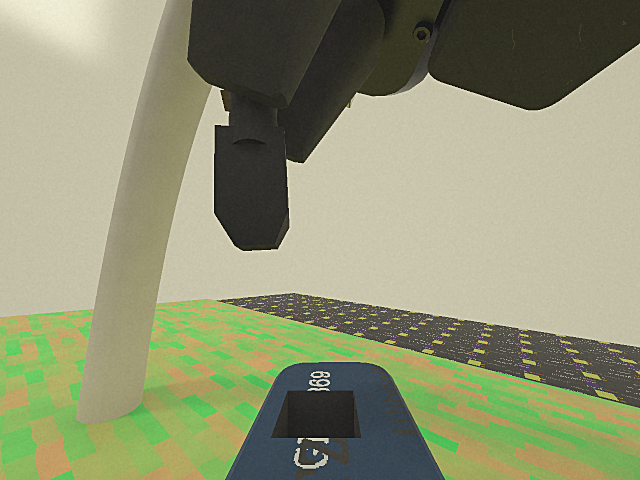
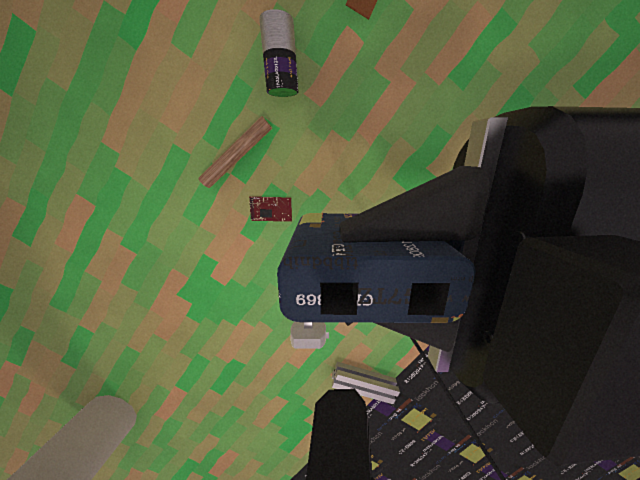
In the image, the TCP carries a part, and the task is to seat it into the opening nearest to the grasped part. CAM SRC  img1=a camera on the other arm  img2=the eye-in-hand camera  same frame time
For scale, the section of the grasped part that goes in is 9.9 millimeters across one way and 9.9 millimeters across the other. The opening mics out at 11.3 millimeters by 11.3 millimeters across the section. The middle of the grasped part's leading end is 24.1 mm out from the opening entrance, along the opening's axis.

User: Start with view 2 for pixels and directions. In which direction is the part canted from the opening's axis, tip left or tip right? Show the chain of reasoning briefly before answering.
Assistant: Tip at (343, 397)
10 mm back along its center line: (342, 452)
If it were straight, that would be at (346, 449)
The difference has a component of 4.4 px left
At about 5.51 px/mm, that's 4.4 / 5.51 = 0.8 mm
Its rear end leans asin(0.8 / 10) = 5° that way, so its tip points right
Answer: right
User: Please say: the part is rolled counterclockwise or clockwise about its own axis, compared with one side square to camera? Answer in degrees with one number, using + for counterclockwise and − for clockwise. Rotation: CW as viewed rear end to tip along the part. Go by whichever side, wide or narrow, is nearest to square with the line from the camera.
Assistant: +8
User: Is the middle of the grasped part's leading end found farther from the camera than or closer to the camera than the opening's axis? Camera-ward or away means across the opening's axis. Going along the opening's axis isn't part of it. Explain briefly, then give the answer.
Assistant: View 2: tip at (343, 397), opening at (339, 299)
View 1: tip at (258, 247), opening at (318, 410)
Let g be the gap along the axis, d the offset away from view 2's camera, and s the offset to the right in view 2
s ≈ -0.5 mm
In view 2 it looks 21.1 mm out along the axis: 0.55 g + 0.83 d = 21.1
In view 1 it looks 21.1 mm out along the axis: 0.87 g - 0.01 d - 0.5 s = 21.1
Solving: g = 24.1 mm, d = 9.5 mm
Answer: farther
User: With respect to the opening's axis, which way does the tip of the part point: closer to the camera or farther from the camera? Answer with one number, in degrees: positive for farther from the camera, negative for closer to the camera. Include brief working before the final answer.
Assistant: If it were straight, the part would be seen about 53° from end-on
It's seen about 57° from end-on
Its rear end leans 57 - 53 = 4° farther from the camera, so its tip points closer to the camera
Answer: -4
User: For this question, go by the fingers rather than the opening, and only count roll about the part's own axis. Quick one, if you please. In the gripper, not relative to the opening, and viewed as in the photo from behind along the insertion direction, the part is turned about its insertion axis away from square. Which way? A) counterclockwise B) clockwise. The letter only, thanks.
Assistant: A
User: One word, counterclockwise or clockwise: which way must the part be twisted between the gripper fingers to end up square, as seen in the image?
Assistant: clockwise
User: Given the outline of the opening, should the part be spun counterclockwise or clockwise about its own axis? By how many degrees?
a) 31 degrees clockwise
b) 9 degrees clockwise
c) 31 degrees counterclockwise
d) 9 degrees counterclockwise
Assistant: b
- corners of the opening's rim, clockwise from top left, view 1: (287, 390), (353, 390), (361, 437), (270, 437)
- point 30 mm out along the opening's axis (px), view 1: (318, 210)
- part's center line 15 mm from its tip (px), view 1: (255, 158)
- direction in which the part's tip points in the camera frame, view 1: [0.07, 0.98, -0.16]
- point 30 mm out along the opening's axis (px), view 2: (345, 391)
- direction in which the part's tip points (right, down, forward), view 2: [0.07, -0.40, 0.91]
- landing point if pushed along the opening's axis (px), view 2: (339, 324)
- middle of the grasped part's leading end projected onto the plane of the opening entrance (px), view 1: (254, 411)
